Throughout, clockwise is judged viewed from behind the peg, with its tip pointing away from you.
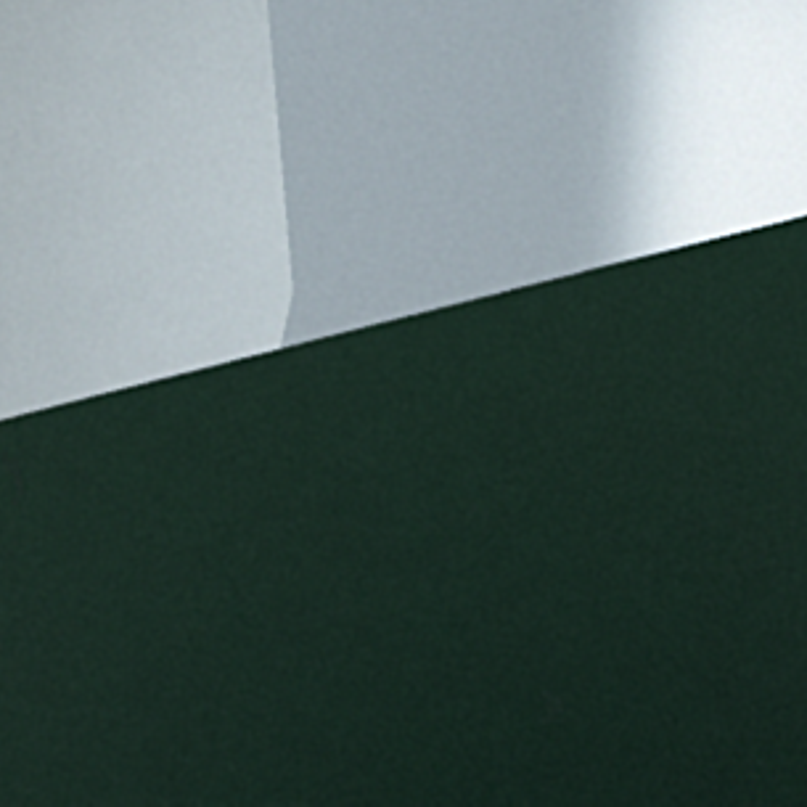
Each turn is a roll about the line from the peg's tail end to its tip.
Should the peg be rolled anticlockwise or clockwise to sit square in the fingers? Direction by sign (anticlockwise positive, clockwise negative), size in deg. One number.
-17
